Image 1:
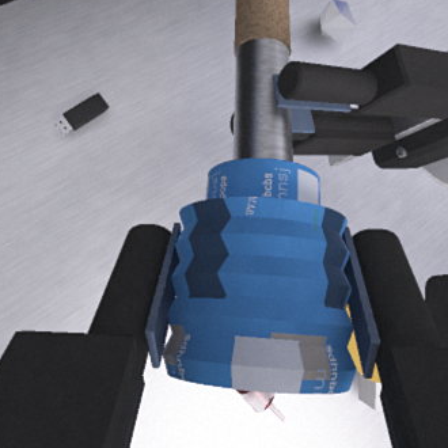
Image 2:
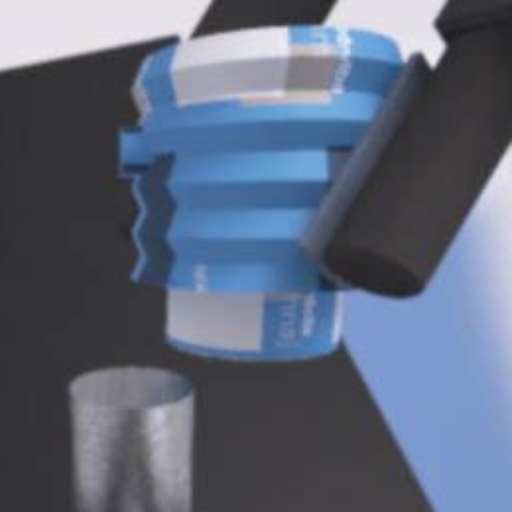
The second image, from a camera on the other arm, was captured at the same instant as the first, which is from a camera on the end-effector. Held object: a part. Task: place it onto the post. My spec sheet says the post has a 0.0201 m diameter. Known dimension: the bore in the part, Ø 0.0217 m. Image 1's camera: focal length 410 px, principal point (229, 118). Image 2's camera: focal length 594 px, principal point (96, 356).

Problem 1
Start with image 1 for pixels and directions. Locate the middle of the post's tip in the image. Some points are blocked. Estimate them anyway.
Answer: (262, 187)

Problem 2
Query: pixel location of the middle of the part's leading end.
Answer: (263, 178)

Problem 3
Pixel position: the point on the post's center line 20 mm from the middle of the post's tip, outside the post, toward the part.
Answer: (263, 252)

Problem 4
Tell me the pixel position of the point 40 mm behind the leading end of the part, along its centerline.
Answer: (257, 351)

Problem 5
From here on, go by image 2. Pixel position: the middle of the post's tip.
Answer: (131, 386)

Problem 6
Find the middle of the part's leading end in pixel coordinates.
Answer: (249, 340)

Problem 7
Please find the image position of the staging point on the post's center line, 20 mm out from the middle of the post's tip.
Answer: (130, 262)

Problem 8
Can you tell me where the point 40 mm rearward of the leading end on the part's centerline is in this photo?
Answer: (261, 98)

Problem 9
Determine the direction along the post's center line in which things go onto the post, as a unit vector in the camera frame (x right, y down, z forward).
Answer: [0.02, 0.96, 0.28]

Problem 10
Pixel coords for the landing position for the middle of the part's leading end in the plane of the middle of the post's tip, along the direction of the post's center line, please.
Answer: (248, 364)

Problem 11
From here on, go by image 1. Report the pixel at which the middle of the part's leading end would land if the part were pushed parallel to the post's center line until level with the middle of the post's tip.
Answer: (263, 162)

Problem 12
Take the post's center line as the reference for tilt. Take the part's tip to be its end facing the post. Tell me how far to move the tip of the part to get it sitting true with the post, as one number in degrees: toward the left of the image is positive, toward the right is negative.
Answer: 2°

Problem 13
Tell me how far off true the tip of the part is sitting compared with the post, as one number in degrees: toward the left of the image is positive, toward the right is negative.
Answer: -2°

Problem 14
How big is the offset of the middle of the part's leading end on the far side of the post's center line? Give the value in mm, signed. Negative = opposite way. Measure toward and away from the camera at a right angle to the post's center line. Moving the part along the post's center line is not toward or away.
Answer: -24

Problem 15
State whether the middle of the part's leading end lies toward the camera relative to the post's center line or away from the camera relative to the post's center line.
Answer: Toward

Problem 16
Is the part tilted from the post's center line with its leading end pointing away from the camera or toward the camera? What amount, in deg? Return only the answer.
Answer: Away, 2°

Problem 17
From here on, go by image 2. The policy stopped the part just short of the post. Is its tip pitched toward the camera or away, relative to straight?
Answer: Its tip is pitched toward the camera.
